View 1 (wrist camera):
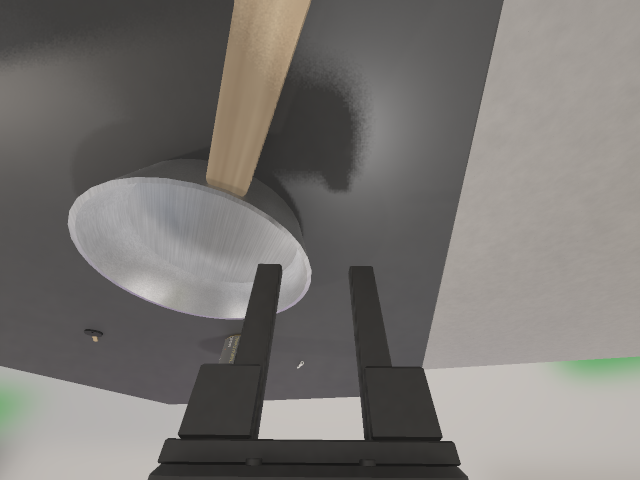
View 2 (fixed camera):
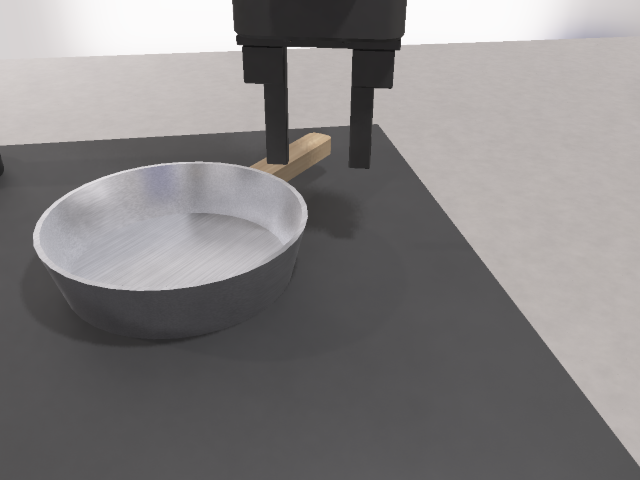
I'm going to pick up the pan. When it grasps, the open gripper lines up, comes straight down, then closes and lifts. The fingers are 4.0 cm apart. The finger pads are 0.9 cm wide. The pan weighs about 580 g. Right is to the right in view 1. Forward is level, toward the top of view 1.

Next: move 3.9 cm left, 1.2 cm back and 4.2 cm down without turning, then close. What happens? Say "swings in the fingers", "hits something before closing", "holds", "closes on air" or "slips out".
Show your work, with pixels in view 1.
Open fingertips: [240, 233] and [292, 235]
Their height above the table: 2.1 cm
Way in: a finger hits the pan at [306, 257].
Answer: hits something before closing

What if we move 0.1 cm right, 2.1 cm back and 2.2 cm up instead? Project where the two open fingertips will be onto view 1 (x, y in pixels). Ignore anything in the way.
[284, 319] and [351, 320]

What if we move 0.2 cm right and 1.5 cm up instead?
[283, 289] and [355, 291]
